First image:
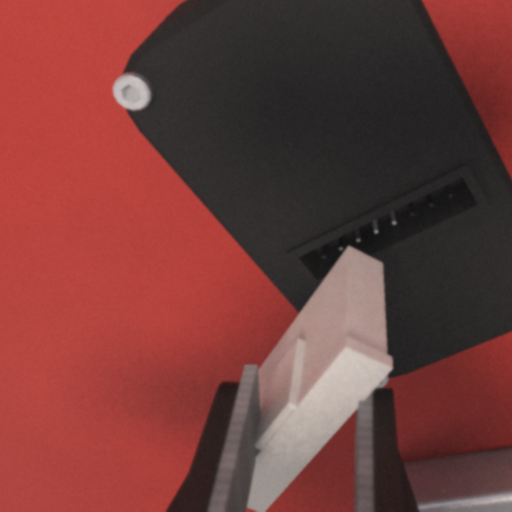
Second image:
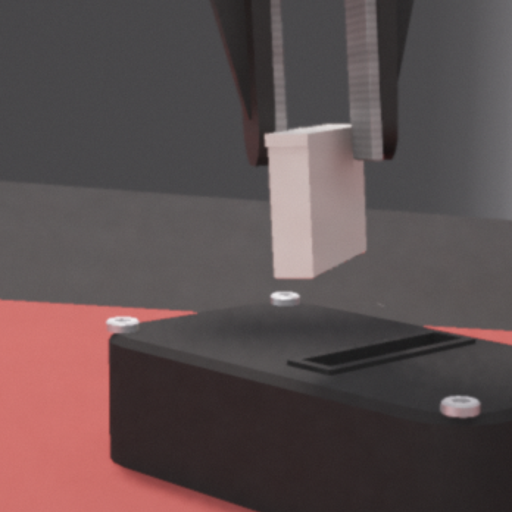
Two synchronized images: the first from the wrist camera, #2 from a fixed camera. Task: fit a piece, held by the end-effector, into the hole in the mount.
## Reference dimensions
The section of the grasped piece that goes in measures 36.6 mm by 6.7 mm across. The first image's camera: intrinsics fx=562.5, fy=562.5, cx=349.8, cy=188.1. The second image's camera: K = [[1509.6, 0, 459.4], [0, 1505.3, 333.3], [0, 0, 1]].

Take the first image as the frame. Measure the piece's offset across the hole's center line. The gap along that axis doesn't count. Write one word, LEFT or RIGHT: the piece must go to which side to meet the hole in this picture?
RIGHT

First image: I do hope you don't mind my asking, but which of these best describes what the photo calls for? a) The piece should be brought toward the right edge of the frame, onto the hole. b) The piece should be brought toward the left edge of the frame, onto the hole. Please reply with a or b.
a

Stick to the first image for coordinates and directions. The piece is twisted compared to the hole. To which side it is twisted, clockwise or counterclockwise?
Counterclockwise

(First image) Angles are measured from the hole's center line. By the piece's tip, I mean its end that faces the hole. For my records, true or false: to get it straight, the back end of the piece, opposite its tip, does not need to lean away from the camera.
False

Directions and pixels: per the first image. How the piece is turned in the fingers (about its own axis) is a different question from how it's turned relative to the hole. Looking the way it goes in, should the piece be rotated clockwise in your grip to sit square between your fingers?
No

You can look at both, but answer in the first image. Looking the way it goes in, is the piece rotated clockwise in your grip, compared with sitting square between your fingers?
Yes

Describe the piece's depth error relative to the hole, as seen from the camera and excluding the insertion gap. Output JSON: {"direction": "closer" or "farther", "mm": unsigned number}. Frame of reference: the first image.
{"direction": "farther", "mm": 7.0}

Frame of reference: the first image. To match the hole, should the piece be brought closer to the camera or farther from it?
Closer

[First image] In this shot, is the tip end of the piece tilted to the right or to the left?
It's tilted to the right.

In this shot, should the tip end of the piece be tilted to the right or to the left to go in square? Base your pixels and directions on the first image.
It should be tilted to the left.
